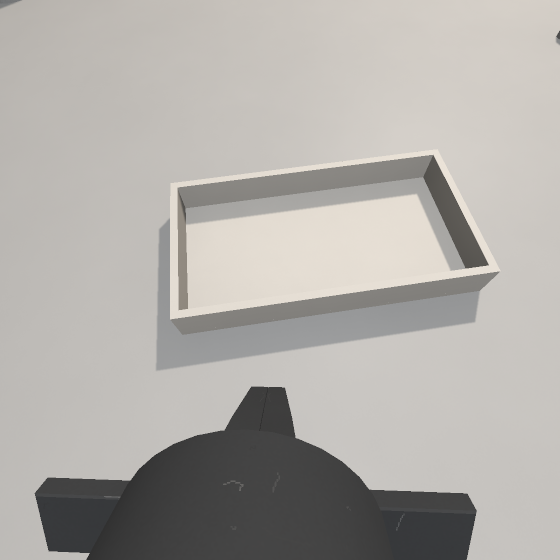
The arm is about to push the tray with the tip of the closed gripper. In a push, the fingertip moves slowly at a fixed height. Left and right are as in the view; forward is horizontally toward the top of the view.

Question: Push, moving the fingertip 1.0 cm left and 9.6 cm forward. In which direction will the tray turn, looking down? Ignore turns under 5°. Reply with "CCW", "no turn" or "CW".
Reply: CW
